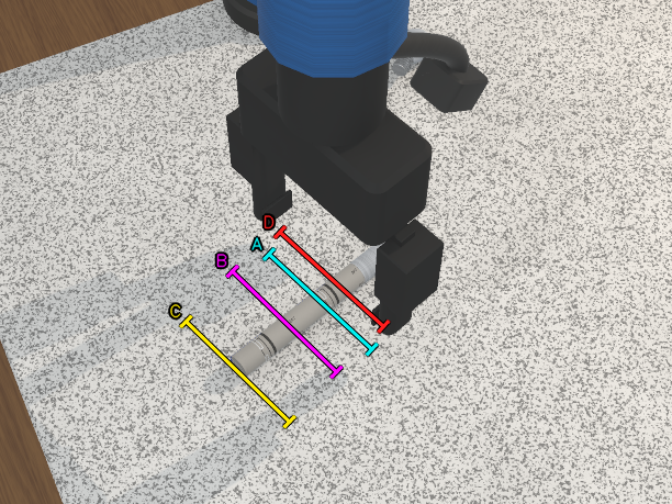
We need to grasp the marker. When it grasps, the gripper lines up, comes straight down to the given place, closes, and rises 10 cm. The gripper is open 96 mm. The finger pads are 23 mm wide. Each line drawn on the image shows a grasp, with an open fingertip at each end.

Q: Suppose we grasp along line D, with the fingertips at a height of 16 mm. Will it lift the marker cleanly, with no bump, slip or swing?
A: No
